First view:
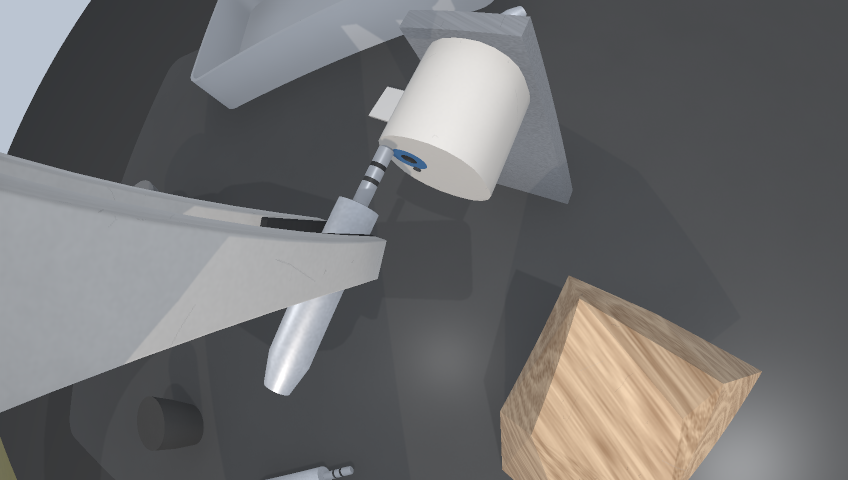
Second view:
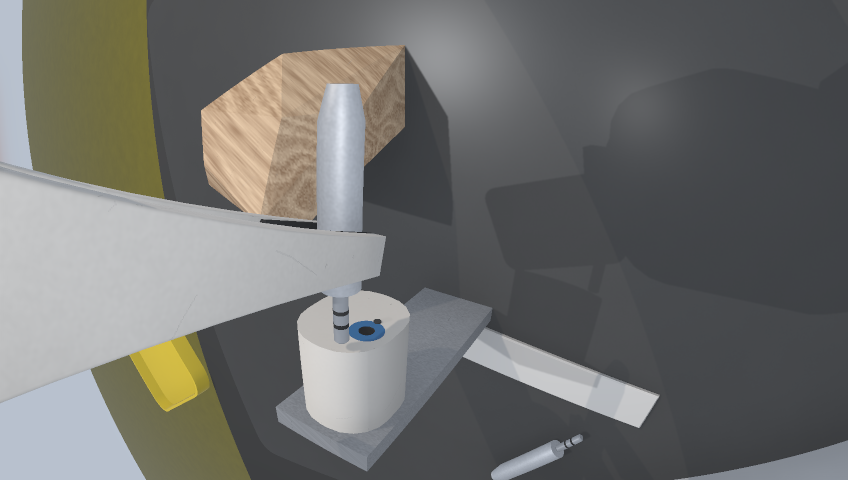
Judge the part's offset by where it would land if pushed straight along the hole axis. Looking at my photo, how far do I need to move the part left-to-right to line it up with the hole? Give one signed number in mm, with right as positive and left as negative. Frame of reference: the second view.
+5.9 mm
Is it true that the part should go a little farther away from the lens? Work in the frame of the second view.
Yes
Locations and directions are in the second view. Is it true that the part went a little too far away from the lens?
No
